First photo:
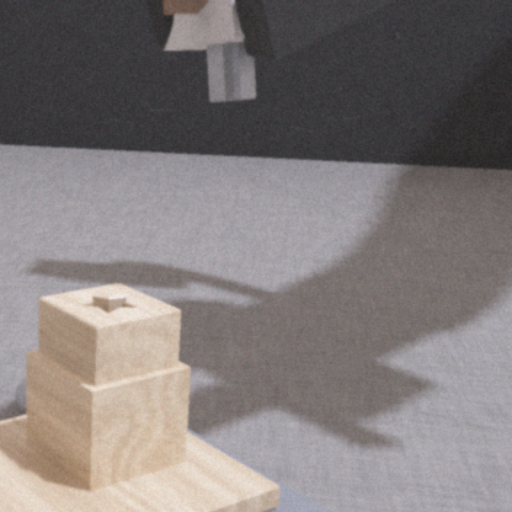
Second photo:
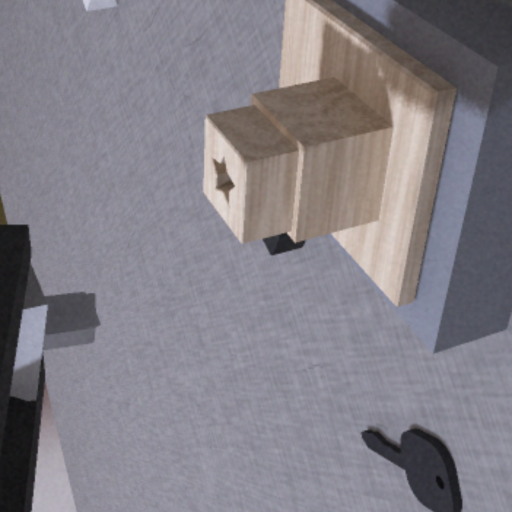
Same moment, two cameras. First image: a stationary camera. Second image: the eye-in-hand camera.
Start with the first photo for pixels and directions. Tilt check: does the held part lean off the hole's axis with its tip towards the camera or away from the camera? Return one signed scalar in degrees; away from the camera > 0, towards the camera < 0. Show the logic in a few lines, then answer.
If it were straight, the held part would be seen about 84° from end-on
It's seen about 91° from end-on
Its back end leans 91 - 84 = 7° away from the camera, so its tip points towards the camera
Answer: -7

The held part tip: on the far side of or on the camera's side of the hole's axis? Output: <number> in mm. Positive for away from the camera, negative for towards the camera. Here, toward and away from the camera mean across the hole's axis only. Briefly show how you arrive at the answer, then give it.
The first photo: tip at [232, 100], hole at [108, 303]
The second photo: tip at [92, 314], hole at [222, 178]
Let g be the gap along the axis, d the offset away from the first photo's camera, and s the offset to the right in the first photo
s ≈ 24.8 mm
In the first photo it looks 45.9 mm out along the axis: 0.95 g + 0.31 d - 0.02 s = 45.9
In the second photo it looks 30.3 mm out along the axis: 0.93 g - 0.35 d - 0.08 s = 30.3
Solving: g = 42.3 mm, d = 20.1 mm
Answer: 20.1

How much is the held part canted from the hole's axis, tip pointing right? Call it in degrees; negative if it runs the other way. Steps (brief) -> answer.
Tip at [232, 100]
10 mm back along its center line: [229, 54]
If it were straight, that would be at [235, 54]
The difference has a component of 5.2 px left
At about 4.58 px/mm, that's 5.2 / 4.58 = 1.1 mm
Its back end leans asin(1.1 / 10) = 6° that way, so its tip points right
Answer: 6

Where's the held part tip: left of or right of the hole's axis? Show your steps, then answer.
Tip at [232, 100], hole at [108, 303]
Gap along the axis ≈ 42.2 mm
Pushed straight in, it lands at [219, 282]
Its miss has a component of 109.5 px right
Scale that way ≈ 4.41 px/mm
Offset = 109.5 / 4.41 = 24.8 mm
Answer: right
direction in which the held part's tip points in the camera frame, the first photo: [0.08, 0.98, 0.18]
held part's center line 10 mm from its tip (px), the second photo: [41, 321]
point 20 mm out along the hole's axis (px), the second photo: [142, 197]
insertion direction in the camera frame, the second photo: [0.93, -0.20, 0.31]
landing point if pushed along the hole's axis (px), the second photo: [287, 261]

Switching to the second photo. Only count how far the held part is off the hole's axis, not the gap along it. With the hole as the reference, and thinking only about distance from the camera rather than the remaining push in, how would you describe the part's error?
Closer to the camera than the target

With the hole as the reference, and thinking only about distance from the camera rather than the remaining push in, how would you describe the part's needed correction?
Further from the camera
